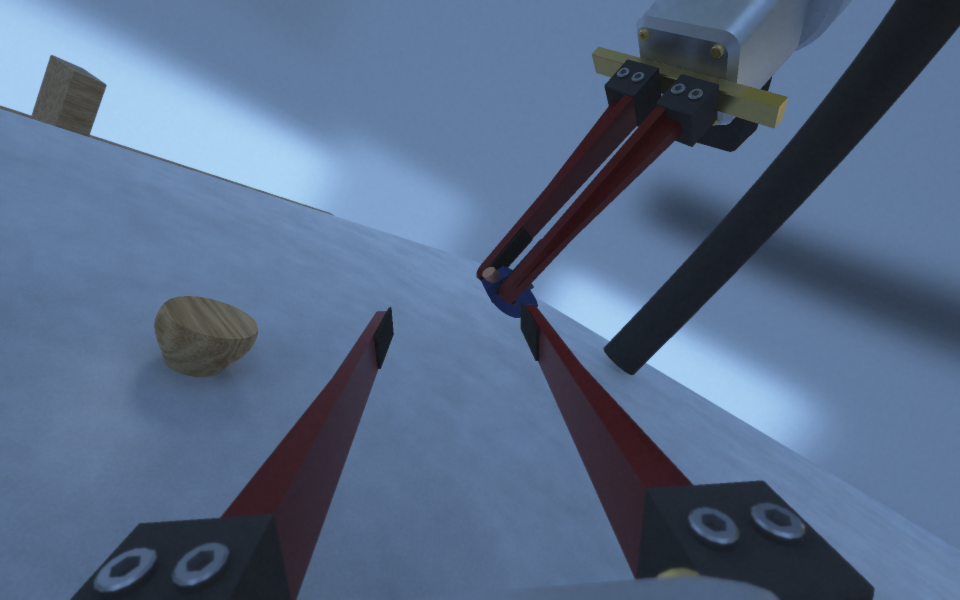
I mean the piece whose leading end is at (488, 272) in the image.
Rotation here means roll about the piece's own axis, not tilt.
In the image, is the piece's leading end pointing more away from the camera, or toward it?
Toward
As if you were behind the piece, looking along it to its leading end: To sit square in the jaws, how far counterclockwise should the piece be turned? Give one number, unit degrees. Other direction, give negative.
-19
